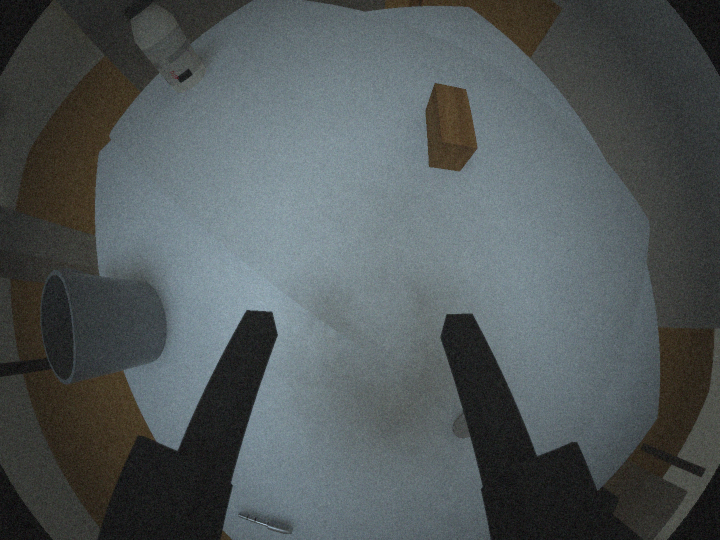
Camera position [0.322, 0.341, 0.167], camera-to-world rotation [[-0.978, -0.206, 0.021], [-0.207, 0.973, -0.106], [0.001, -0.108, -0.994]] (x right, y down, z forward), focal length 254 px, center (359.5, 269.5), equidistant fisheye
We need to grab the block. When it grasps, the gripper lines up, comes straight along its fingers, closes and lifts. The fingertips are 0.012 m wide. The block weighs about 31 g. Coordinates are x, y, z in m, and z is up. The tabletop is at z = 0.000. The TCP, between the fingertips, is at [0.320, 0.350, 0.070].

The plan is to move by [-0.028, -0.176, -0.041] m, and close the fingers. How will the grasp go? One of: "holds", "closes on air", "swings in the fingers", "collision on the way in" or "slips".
holds

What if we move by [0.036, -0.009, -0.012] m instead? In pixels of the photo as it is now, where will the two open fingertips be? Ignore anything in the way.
[220, 281] and [356, 284]

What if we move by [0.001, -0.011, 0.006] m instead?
[273, 292] and [449, 295]
